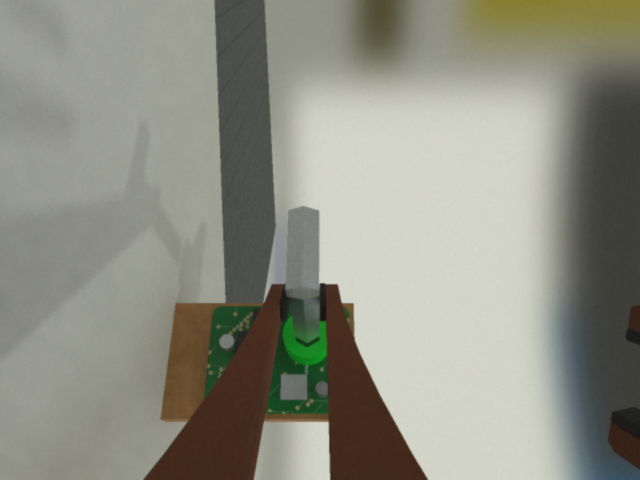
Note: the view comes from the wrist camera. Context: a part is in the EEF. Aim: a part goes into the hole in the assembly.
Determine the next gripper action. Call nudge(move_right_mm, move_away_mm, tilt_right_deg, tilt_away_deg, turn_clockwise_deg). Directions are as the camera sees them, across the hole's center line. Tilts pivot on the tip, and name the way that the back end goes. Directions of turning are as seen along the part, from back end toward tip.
nudge(-0.2, 0.0, 0, 0, 0)
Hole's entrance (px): (307,333)
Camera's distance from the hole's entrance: 18.3 cm
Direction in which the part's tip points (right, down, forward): [0.00, 0.44, 0.90]
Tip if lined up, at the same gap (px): (306,329)
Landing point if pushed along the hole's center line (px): (307,333)
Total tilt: 0°
